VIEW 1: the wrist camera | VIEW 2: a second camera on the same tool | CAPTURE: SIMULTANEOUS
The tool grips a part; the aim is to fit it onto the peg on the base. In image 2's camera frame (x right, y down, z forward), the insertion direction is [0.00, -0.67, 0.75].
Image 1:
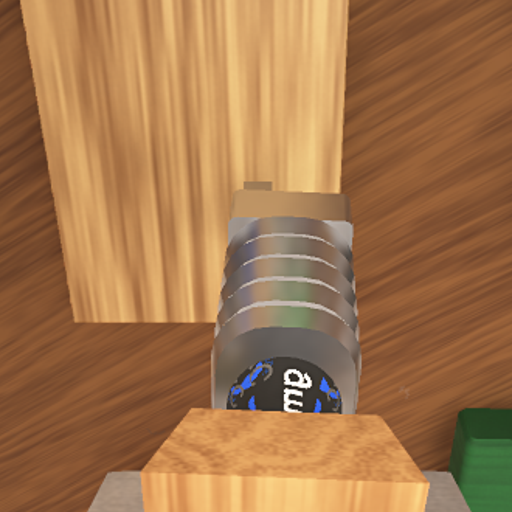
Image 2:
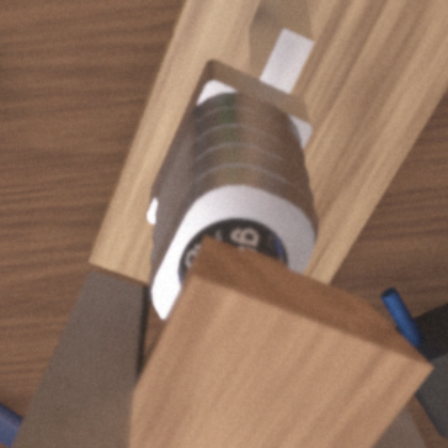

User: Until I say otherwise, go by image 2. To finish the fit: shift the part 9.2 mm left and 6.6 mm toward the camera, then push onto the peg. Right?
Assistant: No. That move goes the wrong way. Tilt the part's back end 2 deg left, pivoting on its leading end. Shift the part 9.2 mm right and 6.6 mm toward the camera. Then push it straight on.
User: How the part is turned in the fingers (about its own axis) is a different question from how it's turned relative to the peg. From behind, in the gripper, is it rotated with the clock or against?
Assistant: with
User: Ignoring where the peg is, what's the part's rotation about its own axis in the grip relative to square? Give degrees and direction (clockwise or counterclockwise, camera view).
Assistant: 2° clockwise
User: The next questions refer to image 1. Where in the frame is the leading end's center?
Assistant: (288,270)
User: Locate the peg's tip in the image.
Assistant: (254,295)
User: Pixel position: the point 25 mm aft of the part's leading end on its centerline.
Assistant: (285,364)
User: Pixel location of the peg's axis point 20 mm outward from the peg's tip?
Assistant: (252,356)
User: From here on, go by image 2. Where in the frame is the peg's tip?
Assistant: (281,72)
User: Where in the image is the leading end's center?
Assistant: (226,148)
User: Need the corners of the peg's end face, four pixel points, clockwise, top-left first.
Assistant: (283,28), (314,42), (279,113), (250,100)
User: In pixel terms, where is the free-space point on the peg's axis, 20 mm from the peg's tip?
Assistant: (286,126)
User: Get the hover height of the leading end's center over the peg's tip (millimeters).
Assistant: 12.5 mm
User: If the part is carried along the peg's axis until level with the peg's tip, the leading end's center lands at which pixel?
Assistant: (226,114)
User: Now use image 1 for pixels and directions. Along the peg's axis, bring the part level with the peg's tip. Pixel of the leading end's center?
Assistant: (287,236)
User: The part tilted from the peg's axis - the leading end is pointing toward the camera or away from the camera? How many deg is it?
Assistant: Toward, 2 deg
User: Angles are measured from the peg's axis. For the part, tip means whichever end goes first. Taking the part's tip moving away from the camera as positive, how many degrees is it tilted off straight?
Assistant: -2°
